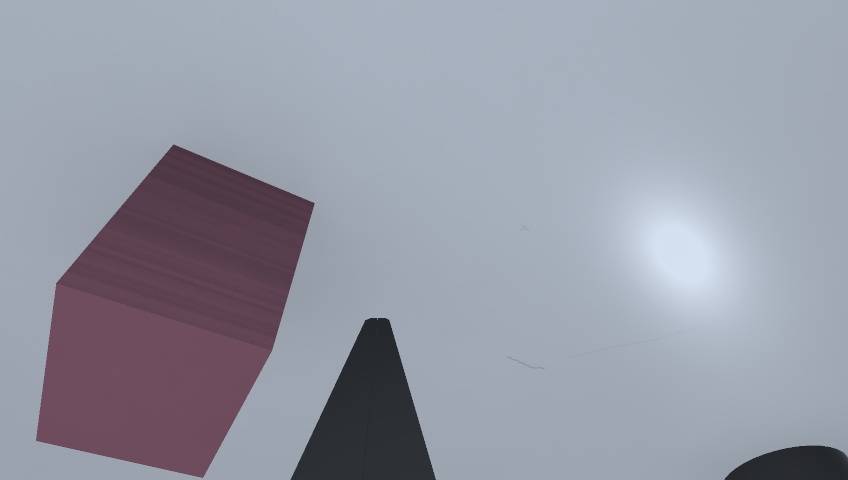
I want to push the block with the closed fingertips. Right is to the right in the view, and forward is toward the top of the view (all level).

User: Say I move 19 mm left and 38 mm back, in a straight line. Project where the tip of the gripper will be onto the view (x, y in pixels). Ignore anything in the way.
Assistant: (321, 416)

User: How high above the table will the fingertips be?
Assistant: 14 mm

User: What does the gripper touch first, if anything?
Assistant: Nothing

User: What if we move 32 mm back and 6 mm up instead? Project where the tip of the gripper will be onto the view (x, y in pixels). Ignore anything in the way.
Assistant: (385, 421)
